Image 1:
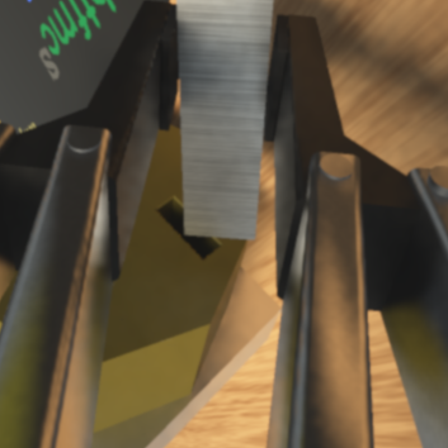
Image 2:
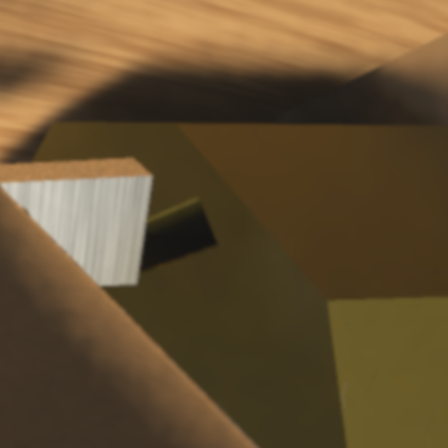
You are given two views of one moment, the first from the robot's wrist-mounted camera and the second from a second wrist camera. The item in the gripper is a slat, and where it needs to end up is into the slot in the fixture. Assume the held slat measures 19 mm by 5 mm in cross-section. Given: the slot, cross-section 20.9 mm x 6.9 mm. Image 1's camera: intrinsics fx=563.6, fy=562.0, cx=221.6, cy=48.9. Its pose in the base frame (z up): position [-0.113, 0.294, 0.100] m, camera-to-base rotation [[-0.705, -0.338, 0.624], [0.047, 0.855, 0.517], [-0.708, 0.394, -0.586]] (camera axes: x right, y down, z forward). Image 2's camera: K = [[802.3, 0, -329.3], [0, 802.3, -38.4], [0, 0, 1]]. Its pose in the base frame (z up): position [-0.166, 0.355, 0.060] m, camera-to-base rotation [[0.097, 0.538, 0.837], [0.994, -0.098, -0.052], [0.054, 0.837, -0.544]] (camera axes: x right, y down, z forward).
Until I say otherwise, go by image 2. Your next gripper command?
Tilt the slat's rear end 10 degrees toward the camera, pivoting on its leading end. Roll it 40 degrees clockwise, as seen from its rear end. Shift the slat 2.8 mm down in the image and 11.3 mm away from the camera. Then push it straight in.
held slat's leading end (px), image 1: (220, 230)
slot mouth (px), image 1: (187, 226)
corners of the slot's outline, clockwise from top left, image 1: (156, 209), (173, 196), (220, 244), (203, 258)
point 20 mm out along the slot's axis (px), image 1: (194, 187)
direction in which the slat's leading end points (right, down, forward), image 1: [-0.02, 0.83, 0.56]
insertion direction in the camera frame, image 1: [-0.13, 0.74, 0.66]
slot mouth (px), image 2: (162, 238)
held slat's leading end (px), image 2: (136, 221)
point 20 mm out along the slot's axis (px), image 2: (55, 240)
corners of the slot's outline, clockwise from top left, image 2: (117, 234), (197, 200), (215, 244), (131, 274)
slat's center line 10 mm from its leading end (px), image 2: (72, 224)
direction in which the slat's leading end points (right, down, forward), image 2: [1.00, -0.05, 0.01]
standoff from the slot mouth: 13.3 mm
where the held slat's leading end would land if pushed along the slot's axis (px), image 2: (211, 220)
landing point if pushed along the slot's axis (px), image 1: (214, 254)
